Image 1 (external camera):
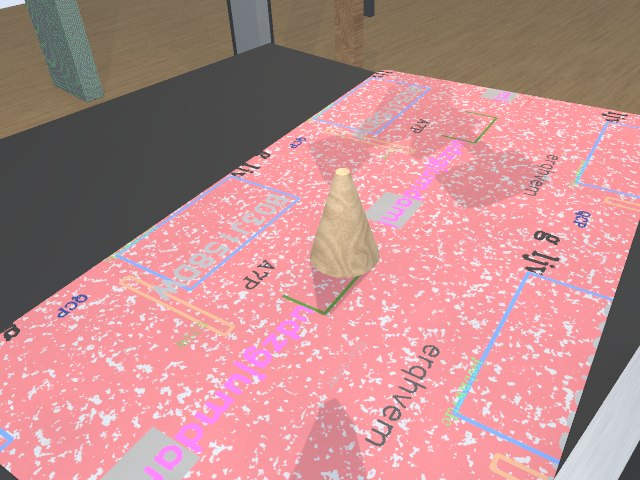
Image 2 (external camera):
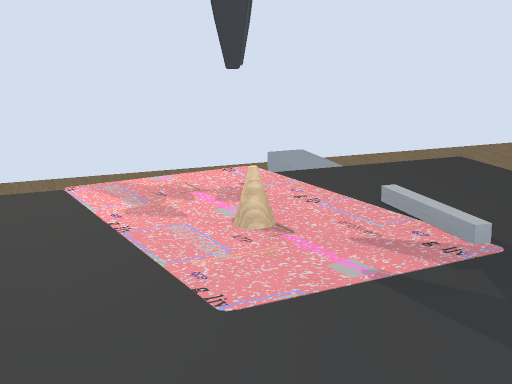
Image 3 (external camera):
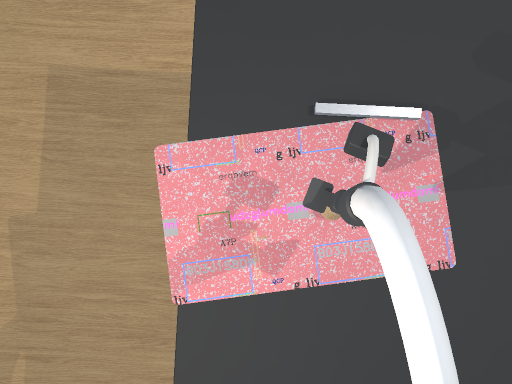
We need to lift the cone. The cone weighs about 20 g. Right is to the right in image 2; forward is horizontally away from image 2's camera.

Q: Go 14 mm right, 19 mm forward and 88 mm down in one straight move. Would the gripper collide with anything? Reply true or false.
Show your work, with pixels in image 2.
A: Path of the gripper's tip: [234, 67] to [252, 153]
Height above the table: 155 mm to 68 mm
Nothing is in the way.
Answer: false
